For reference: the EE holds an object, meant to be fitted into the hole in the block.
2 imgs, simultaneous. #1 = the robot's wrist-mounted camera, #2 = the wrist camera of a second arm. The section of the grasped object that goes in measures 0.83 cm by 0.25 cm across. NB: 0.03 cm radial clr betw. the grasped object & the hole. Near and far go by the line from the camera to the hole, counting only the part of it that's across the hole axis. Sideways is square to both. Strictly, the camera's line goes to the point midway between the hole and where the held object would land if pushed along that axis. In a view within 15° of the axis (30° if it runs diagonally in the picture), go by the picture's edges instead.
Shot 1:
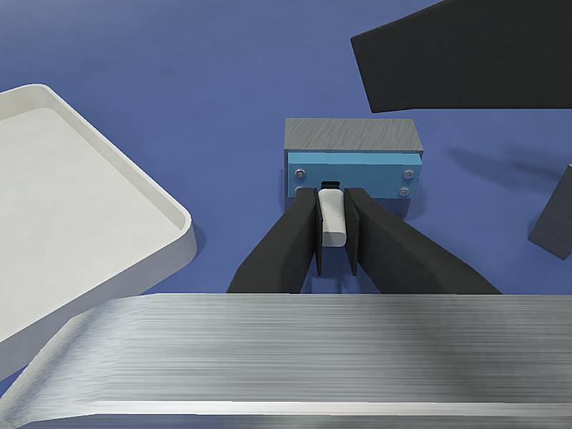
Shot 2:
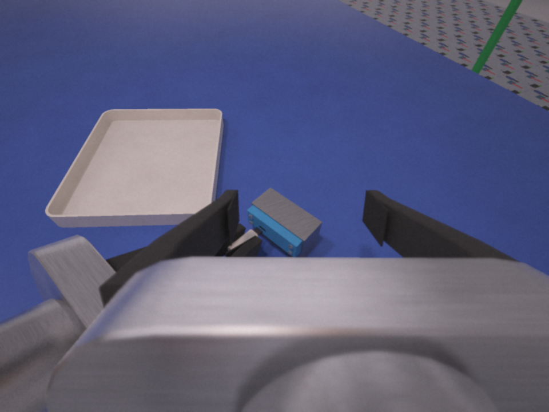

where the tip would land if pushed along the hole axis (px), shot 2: (262, 227)
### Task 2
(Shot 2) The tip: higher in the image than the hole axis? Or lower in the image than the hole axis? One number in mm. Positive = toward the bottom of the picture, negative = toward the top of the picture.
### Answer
-1.0
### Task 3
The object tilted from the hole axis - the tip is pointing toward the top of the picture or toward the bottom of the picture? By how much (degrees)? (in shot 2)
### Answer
down, 2.6°
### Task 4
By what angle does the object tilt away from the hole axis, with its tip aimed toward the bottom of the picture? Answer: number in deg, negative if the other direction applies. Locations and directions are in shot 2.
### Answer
2.6
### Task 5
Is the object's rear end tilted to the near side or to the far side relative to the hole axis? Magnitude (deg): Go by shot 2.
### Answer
near side, 1.3°
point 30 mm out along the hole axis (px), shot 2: (239, 249)
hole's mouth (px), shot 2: (262, 228)
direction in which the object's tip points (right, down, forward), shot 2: [0.68, -0.53, 0.50]
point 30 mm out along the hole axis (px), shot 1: (334, 229)
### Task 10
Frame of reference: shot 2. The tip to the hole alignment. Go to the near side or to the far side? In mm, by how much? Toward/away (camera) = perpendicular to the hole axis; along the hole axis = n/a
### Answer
far side, 0.8 mm
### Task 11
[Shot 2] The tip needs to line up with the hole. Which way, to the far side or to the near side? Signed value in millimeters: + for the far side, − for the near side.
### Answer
0.8
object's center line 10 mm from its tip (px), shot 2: (252, 236)
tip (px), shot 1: (330, 186)
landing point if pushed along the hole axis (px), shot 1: (329, 181)
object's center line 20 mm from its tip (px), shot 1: (331, 215)
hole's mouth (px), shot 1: (330, 183)
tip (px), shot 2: (259, 229)
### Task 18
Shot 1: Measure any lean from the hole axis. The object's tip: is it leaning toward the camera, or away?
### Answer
away
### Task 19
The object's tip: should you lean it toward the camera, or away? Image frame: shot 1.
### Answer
toward
